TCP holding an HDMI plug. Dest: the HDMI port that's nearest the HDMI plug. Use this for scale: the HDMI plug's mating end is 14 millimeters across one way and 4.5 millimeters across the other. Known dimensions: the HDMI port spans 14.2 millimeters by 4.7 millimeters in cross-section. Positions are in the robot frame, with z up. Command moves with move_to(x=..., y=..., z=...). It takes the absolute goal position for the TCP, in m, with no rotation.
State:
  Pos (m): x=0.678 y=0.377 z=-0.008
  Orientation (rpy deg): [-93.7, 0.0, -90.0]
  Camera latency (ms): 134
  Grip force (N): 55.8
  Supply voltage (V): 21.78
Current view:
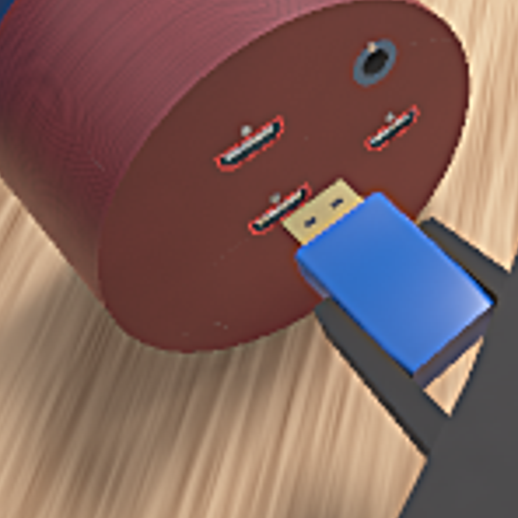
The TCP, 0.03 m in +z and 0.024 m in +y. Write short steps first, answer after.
Now at x=0.678 y=0.377 z=-0.008
Move by x=0.000 y=0.024 z=0.030
x: 0.678 + 0.000 = 0.678
y: 0.377 + 0.024 = 0.401
z: -0.008 + 0.030 = 0.022
Answer: move_to(x=0.678, y=0.401, z=0.022)
